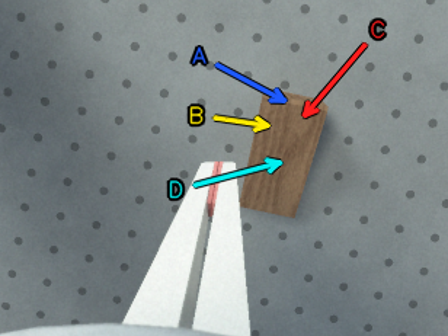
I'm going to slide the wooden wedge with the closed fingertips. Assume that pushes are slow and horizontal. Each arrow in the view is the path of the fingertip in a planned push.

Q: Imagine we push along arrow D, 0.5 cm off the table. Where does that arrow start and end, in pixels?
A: From [195, 185] to [279, 162]

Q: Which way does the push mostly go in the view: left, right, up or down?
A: right

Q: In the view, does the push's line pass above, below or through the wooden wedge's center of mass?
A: Below it

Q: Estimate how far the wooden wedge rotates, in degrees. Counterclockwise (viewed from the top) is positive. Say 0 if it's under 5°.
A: 34
